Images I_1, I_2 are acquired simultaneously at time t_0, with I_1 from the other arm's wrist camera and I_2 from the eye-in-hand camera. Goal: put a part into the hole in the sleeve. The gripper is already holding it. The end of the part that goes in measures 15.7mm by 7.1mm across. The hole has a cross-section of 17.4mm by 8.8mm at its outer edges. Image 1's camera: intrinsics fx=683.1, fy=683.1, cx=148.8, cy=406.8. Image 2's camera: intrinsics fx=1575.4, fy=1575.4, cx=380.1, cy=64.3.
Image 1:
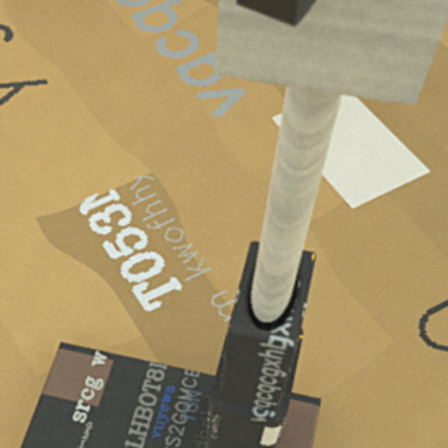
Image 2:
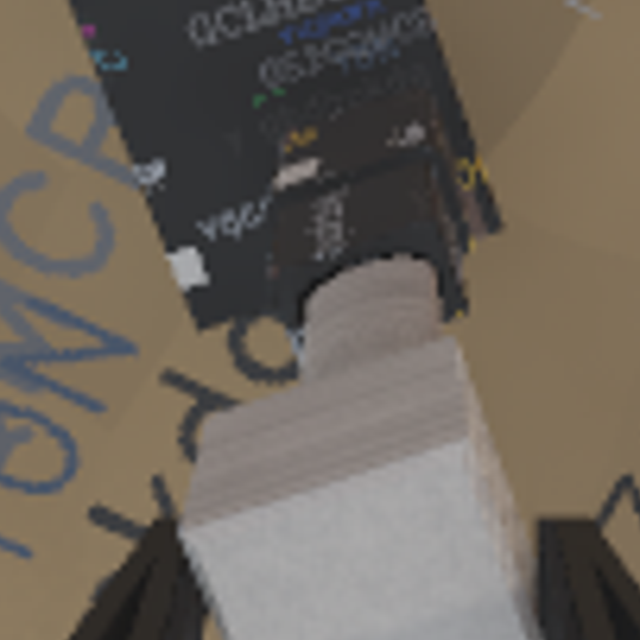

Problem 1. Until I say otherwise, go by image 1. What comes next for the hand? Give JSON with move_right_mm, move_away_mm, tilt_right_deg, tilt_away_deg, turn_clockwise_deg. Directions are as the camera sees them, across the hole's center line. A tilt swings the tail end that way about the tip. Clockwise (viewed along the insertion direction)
{"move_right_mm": 0.3, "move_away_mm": -0.5, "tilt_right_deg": 0, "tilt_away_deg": 0, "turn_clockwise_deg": 0}
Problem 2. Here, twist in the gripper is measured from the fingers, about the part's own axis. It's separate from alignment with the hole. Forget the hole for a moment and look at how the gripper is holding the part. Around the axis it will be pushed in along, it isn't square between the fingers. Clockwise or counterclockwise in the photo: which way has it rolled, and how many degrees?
counterclockwise, 19 degrees
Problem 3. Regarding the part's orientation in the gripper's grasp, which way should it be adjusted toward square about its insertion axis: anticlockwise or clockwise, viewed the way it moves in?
Clockwise
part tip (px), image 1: [272, 286]
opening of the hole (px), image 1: [273, 289]
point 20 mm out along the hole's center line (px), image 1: [289, 214]
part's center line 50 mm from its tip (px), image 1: [327, 31]
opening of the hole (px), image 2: [367, 295]
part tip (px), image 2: [371, 292]
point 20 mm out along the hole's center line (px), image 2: [367, 359]
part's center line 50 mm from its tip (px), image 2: [373, 486]
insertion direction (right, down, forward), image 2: [0.00, -0.19, 0.98]
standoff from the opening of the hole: 0 mm
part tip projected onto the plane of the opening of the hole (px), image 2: [371, 292]
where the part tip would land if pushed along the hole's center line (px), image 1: [272, 287]
